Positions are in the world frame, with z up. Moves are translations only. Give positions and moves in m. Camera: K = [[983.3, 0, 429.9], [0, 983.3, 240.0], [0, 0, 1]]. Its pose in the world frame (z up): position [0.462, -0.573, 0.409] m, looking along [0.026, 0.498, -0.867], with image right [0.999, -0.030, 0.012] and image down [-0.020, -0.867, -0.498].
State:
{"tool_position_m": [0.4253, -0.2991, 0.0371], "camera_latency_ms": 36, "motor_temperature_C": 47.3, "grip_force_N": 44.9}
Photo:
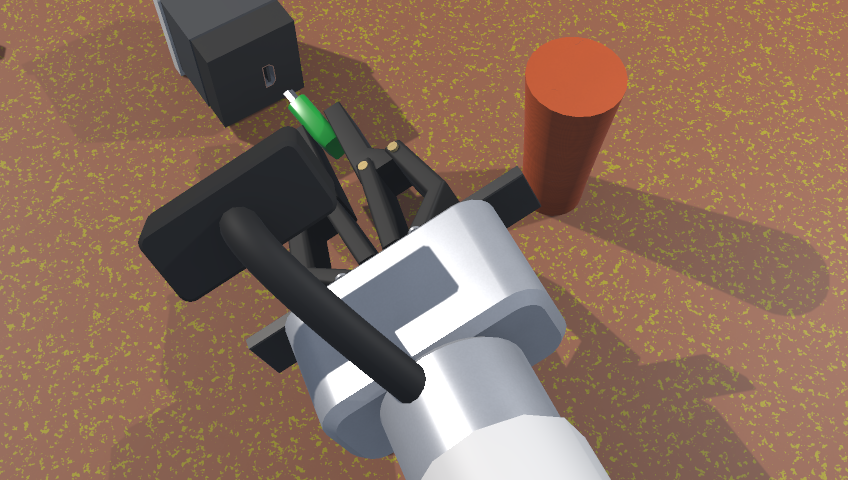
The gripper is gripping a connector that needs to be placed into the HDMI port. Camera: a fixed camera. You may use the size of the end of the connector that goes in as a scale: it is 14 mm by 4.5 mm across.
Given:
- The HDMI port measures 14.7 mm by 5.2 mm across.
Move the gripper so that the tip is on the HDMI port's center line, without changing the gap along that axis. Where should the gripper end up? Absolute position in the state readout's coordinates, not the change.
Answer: [0.4251, -0.2992, 0.0290]
